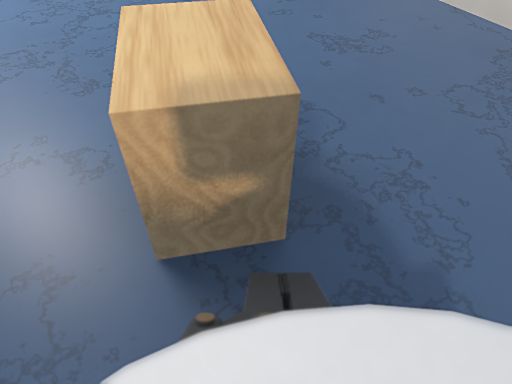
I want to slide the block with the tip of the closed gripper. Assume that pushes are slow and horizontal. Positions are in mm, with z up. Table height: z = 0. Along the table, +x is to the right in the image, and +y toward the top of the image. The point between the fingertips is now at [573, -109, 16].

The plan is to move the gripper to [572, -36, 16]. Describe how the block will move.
It slides, and turns counterclockwise by about 30° (seen from above).

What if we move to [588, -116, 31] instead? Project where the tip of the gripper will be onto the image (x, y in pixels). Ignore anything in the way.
[330, 297]

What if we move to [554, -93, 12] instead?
[227, 266]

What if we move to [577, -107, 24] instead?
[293, 283]
